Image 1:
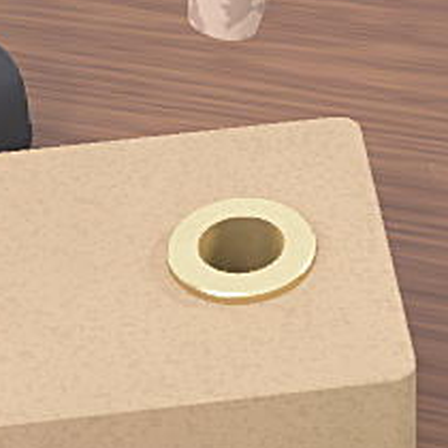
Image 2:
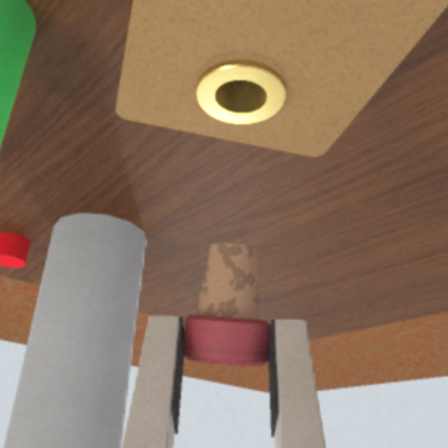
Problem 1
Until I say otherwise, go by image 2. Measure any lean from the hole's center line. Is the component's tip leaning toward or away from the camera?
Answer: It's leaning toward the camera.
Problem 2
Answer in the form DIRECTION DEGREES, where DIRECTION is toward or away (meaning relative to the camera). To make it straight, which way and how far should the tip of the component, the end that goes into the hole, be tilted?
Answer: away 16
